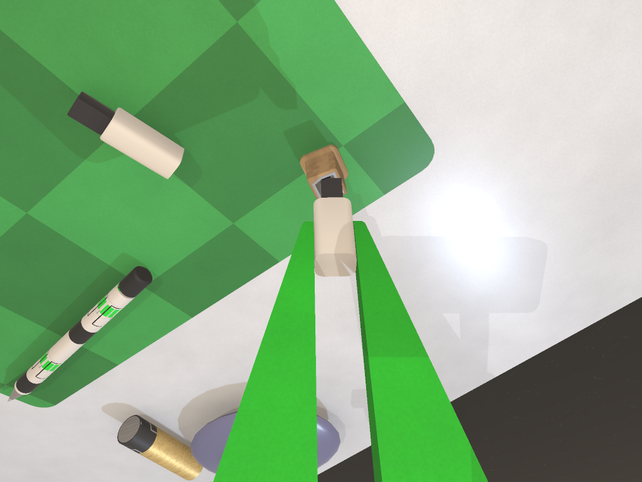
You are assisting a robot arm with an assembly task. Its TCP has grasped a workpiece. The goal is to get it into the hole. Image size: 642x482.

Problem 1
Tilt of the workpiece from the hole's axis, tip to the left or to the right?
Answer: right
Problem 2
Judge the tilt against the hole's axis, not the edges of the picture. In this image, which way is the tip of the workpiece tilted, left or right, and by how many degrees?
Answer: Right, 4 degrees
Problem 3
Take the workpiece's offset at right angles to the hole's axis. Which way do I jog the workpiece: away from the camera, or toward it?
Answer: away
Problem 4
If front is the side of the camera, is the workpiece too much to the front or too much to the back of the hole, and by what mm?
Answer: Too much to the front, 6.7 mm.
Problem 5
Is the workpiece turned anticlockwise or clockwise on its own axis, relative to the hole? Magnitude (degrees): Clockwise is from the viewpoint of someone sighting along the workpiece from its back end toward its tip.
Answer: 22 degrees clockwise
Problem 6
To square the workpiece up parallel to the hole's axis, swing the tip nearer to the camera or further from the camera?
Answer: further
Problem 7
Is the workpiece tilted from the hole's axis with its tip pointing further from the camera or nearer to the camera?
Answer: nearer
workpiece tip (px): x=330, y=186
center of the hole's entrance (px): x=327, y=187
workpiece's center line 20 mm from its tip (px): x=333, y=224
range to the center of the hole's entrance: 18.5 cm
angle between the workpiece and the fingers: 0 degrees
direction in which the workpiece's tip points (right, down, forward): [-0.02, -0.70, 0.71]
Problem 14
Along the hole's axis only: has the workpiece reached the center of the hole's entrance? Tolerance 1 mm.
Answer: no
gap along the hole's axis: 9.7 mm
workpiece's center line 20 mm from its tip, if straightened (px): x=337, y=221
